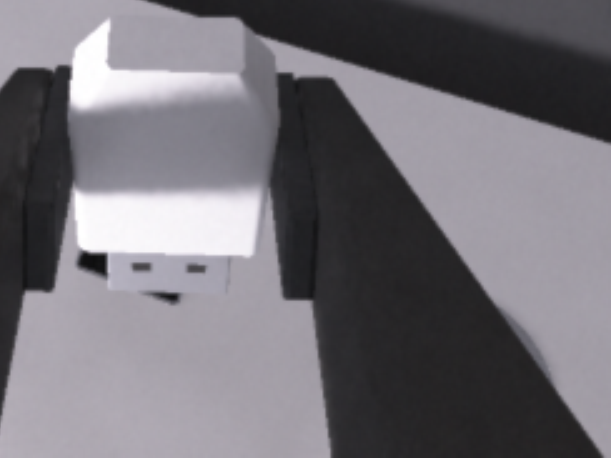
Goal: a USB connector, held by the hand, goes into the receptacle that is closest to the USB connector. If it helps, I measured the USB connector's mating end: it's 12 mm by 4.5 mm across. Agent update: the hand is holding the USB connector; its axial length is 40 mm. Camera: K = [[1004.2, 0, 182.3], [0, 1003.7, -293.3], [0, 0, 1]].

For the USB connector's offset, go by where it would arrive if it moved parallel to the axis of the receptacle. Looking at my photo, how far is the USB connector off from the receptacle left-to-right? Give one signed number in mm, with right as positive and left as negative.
+3.9 mm
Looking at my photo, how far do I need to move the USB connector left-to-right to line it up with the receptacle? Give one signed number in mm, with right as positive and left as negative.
-3.9 mm
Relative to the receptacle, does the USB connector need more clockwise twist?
Yes.
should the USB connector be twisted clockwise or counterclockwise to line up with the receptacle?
clockwise
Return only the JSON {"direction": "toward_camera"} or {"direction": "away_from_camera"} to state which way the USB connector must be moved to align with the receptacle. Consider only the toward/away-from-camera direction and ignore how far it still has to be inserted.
{"direction": "away_from_camera"}
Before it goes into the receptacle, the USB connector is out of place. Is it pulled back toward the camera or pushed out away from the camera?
Pulled back
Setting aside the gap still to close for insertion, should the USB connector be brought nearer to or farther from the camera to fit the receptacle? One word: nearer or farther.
farther
